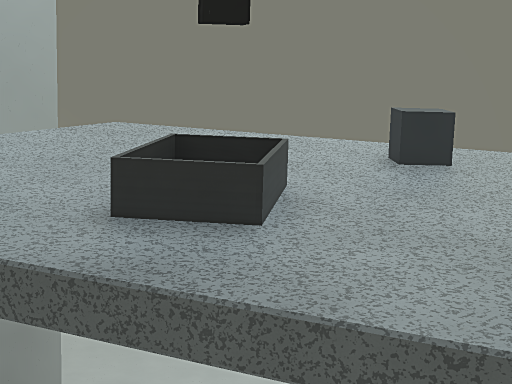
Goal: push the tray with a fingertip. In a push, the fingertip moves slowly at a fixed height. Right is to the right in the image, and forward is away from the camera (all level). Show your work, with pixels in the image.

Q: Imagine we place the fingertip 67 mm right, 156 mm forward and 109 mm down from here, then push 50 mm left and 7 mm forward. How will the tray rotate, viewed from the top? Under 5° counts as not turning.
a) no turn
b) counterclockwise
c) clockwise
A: Center of mass: [210, 181]
Path: [323, 191] to [253, 187]
Looking along the push, its line passes 29 mm right of the center of mass.
Pushing on the right turns it counterclockwise.
Answer: b
